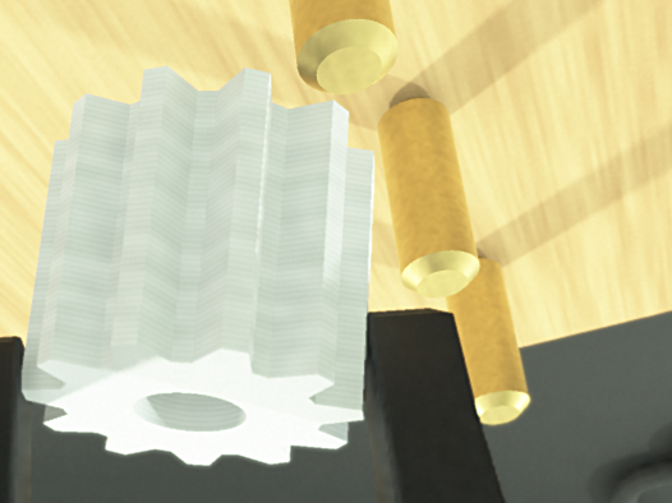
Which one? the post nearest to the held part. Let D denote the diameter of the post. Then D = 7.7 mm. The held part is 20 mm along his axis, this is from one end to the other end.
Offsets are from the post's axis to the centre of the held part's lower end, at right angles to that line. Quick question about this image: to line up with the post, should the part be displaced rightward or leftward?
It should be displaced rightward.

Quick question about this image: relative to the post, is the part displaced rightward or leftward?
It's displaced leftward.

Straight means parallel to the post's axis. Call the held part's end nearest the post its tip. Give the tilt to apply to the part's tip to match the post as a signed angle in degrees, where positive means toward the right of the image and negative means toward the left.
-9°

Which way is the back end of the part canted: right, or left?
It's canted left.

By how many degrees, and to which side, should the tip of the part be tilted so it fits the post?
9° to the left

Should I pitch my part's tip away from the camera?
Yes.
